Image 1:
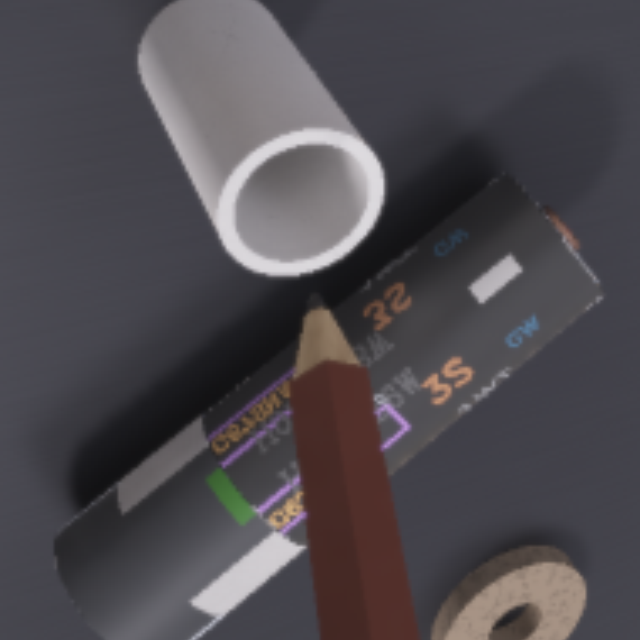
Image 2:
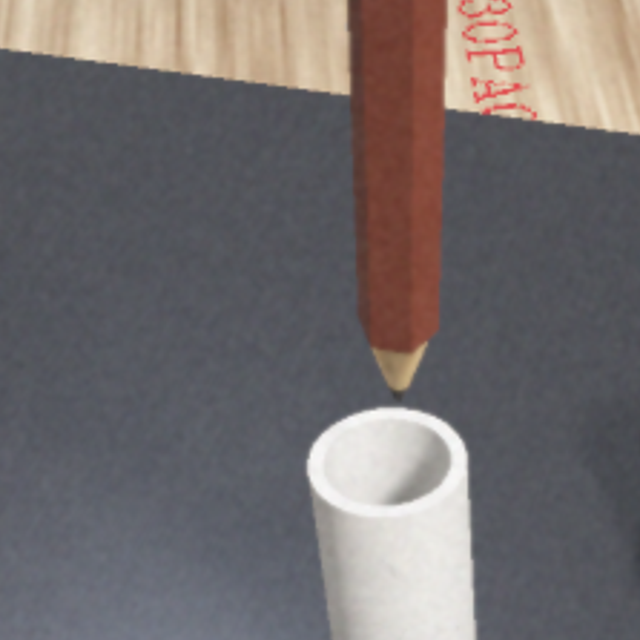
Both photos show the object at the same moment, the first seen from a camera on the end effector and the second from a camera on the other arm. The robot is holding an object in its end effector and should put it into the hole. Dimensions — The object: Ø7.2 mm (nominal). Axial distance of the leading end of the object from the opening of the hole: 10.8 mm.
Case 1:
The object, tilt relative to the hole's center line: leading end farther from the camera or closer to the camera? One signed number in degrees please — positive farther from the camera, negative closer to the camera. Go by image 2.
13.3
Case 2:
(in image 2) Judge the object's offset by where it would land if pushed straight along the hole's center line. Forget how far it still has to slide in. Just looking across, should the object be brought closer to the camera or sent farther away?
farther away
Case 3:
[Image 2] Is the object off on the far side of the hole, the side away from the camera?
No
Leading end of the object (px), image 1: (314, 296)
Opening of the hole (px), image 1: (303, 203)
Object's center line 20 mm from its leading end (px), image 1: (343, 478)
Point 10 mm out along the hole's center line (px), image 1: (338, 260)
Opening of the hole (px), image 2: (387, 461)
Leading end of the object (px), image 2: (398, 398)
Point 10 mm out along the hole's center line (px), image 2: (380, 383)
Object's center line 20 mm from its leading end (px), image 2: (397, 255)
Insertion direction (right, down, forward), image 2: [0.01, 0.66, 0.75]
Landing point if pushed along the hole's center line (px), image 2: (405, 481)
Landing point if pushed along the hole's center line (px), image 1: (278, 232)
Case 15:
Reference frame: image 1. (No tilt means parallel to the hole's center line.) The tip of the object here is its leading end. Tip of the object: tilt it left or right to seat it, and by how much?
Left by 13.4°
